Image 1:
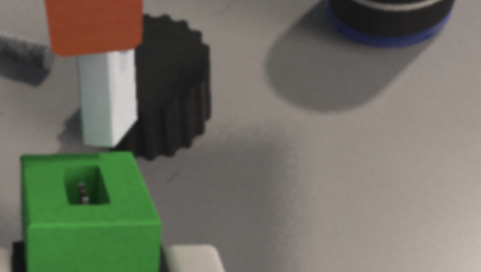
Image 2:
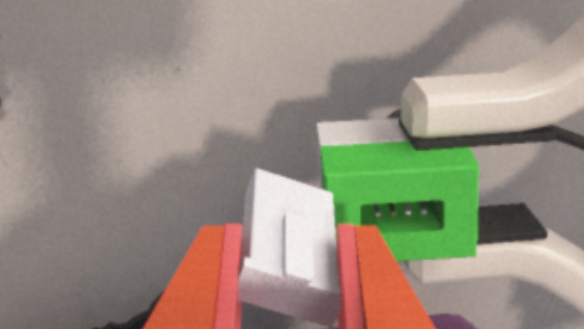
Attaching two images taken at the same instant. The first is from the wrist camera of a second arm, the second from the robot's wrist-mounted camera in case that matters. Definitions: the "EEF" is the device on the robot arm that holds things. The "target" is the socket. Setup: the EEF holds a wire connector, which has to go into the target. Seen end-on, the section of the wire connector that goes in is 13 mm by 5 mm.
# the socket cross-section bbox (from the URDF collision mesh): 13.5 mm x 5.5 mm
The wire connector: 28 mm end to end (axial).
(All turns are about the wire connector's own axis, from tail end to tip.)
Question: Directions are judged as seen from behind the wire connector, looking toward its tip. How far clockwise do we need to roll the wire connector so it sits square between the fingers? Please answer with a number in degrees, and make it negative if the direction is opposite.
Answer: -21
